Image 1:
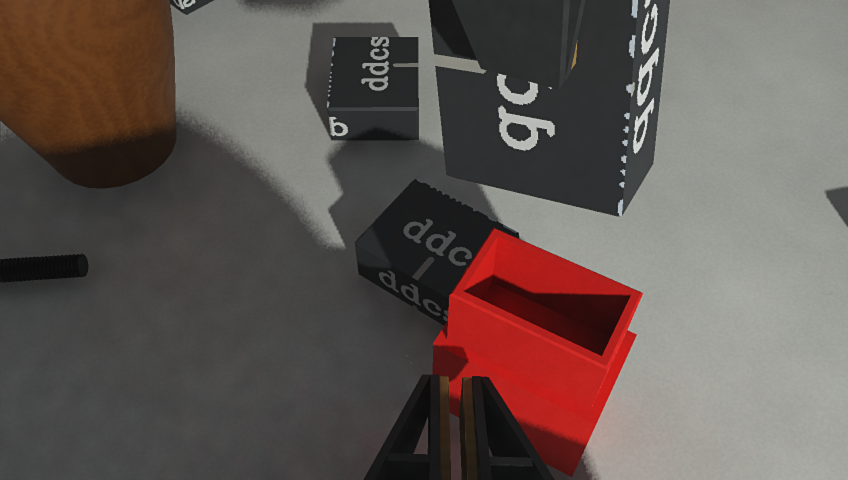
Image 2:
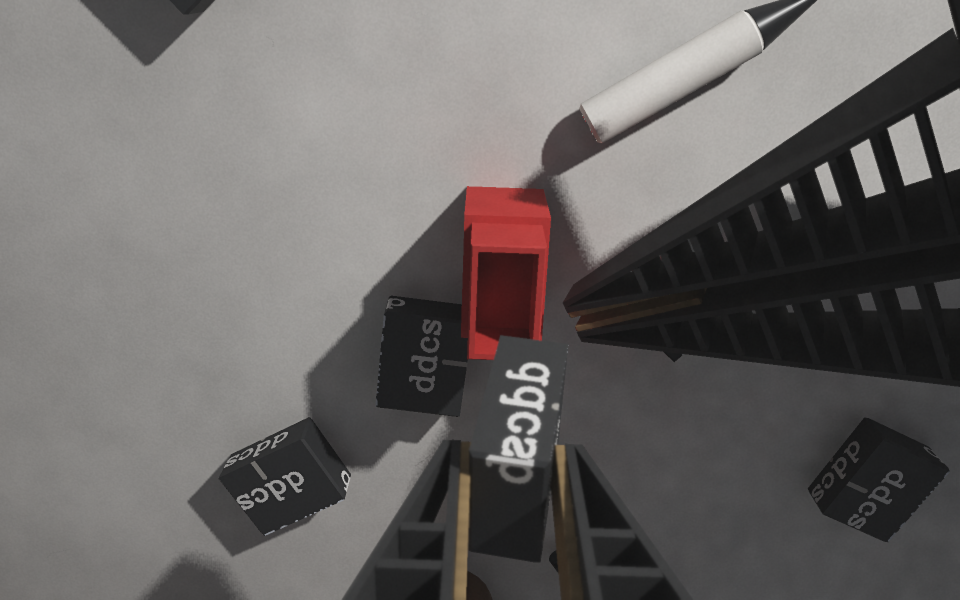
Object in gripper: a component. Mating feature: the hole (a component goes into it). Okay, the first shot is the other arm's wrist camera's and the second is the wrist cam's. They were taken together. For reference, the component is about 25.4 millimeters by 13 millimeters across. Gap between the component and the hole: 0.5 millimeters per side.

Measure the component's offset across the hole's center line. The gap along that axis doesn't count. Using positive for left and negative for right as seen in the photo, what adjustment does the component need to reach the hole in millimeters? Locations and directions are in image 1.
-3.8 mm
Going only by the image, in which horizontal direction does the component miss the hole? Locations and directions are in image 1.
Leftward
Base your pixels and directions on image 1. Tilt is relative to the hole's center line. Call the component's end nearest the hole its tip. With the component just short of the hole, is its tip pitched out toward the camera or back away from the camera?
Out toward the camera
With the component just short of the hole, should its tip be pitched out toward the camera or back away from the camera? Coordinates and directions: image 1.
Back away from the camera
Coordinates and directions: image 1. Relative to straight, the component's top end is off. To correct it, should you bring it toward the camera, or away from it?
toward
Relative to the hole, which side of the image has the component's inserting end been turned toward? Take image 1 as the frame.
Right
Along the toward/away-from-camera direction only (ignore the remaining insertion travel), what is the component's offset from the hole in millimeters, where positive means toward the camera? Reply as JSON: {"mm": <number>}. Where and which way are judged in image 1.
{"mm": 3.6}
